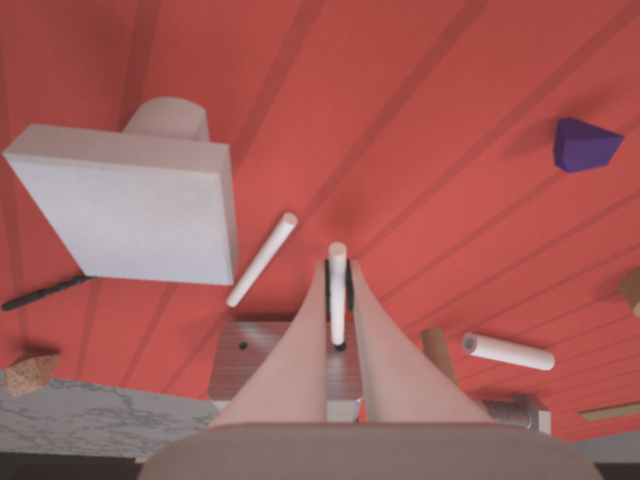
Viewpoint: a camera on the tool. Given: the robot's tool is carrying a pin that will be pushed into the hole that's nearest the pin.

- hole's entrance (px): (340, 345)
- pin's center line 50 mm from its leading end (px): (337, 277)
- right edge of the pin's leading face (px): (343, 339)
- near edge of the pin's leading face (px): (337, 344)
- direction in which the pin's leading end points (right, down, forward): [0.03, 0.65, 0.76]
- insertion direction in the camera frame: [0.00, 0.65, 0.76]
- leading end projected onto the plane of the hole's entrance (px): (337, 345)

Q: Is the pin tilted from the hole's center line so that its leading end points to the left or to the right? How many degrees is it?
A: right, 2°

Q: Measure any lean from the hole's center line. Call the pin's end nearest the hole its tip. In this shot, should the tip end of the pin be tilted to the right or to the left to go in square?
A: It should be tilted to the left.

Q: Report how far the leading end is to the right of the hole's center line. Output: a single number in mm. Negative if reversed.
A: -1.7

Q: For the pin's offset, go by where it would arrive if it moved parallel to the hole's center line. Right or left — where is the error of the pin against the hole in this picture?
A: Left
